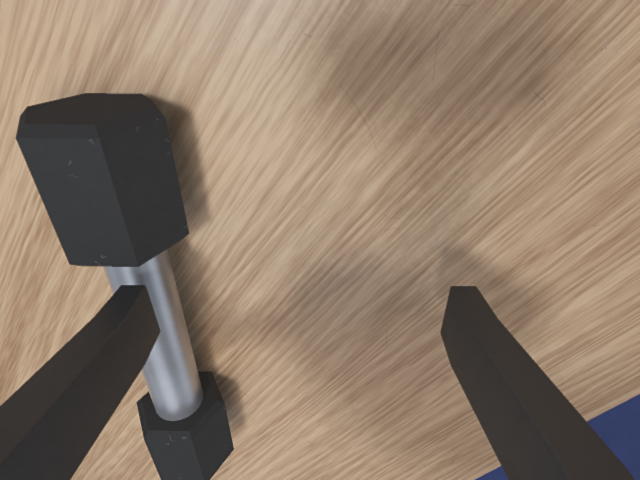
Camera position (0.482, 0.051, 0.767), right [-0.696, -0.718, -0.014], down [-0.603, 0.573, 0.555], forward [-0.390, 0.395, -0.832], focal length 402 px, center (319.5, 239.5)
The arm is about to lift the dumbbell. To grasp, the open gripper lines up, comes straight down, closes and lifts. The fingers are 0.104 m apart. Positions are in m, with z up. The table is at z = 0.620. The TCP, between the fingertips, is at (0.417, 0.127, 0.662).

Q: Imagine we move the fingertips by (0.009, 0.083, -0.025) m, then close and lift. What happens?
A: It's held firmly, and lifts cleanly.
